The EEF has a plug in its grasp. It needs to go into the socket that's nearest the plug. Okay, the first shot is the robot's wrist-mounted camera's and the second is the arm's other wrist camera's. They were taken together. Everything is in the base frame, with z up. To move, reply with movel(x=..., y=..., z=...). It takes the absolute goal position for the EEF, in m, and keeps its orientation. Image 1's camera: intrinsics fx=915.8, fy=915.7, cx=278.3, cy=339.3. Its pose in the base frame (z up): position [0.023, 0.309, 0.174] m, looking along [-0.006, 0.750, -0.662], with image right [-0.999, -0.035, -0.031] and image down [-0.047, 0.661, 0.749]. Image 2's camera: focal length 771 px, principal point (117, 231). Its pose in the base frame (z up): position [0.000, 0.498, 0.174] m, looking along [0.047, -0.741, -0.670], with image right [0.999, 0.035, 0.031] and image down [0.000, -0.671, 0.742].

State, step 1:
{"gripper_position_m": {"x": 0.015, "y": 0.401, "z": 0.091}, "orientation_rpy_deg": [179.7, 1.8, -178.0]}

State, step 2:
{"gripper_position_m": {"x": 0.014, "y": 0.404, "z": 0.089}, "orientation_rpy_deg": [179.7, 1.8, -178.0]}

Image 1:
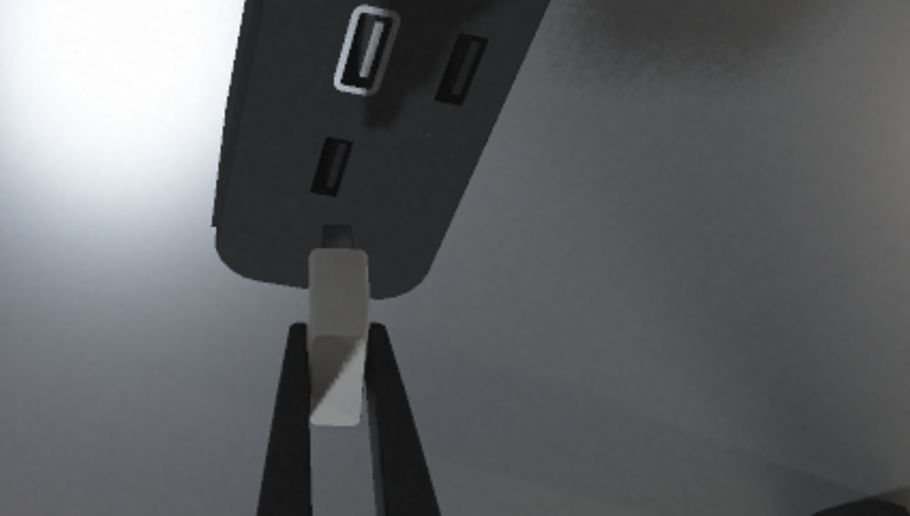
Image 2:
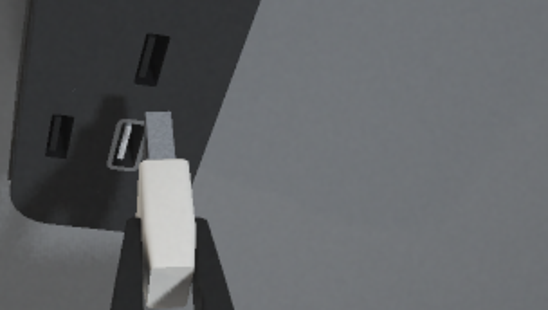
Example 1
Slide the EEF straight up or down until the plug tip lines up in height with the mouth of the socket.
movel(x=0.014, y=0.404, z=0.067)
